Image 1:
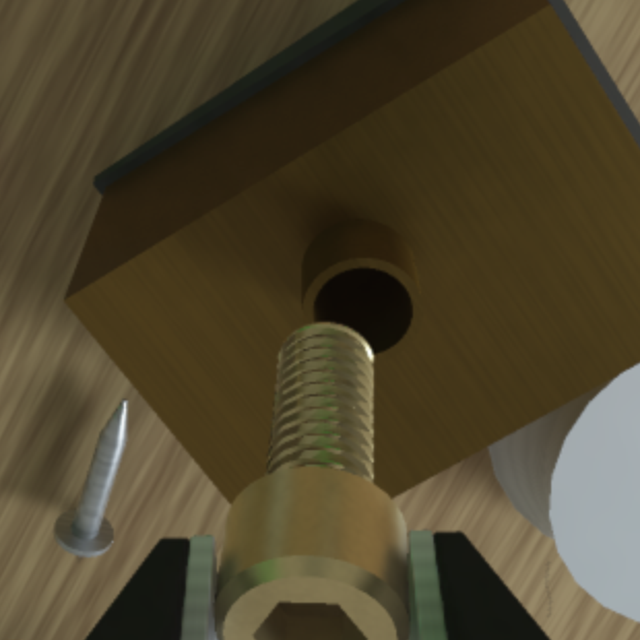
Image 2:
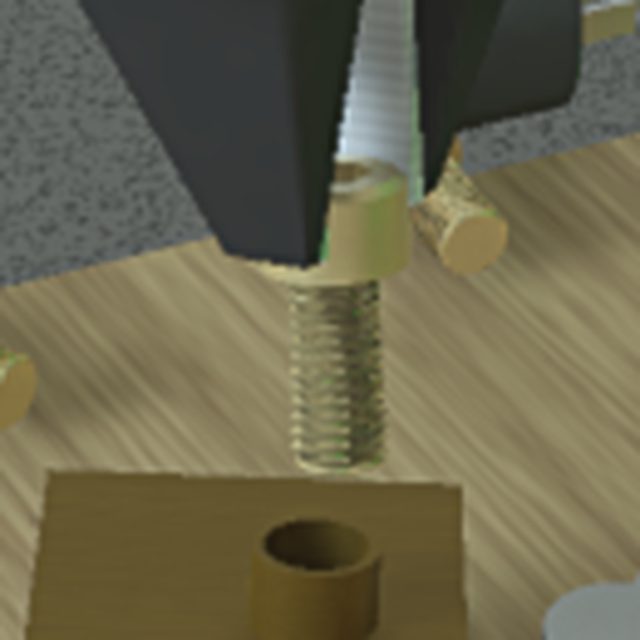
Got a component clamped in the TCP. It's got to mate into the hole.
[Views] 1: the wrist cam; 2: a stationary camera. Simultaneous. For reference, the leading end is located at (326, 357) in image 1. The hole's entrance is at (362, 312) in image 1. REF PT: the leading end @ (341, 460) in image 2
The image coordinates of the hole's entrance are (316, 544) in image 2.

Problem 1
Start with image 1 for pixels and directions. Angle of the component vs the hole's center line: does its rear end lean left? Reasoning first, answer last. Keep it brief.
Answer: Leading end at (326, 357)
30 mm back along its center line: (313, 572)
If it were straight, that would be at (335, 541)
The difference has a component of 24.1 px left
At about 10.21 px/mm, that's 24.1 / 10.21 = 2.4 mm
Its rear end leans asin(2.4 / 30) = 5° that way, so its leading end points right
So: yes
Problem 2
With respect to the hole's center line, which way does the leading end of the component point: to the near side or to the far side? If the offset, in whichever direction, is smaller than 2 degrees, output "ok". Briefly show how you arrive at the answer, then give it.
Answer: If it were straight, the component would be seen about 35° from end-on
It's seen about 42° from end-on
Its rear end leans 42 - 35 = 7° to the far side, so its leading end points to the near side
So: near side
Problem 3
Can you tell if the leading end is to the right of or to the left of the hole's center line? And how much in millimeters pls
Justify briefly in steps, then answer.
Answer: Leading end at (326, 357), hole at (362, 312)
Gap along the axis ≈ 9.7 mm
Pushed straight in, it lands at (324, 313)
Its miss has a component of 38.5 px left
Scale that way ≈ 7.55 px/mm
Offset = 38.5 / 7.55 = 5.1 mm
So: left, 5.1 mm
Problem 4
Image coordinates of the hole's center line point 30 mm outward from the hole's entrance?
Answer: (379, 470)
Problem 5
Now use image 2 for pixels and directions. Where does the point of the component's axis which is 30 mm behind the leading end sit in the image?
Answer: (333, 227)
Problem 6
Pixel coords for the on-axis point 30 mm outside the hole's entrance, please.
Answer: (325, 326)
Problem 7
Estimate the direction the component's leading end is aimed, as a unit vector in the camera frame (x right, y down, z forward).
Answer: [0.05, 0.93, 0.36]
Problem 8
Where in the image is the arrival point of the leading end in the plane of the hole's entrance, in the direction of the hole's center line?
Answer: (337, 528)
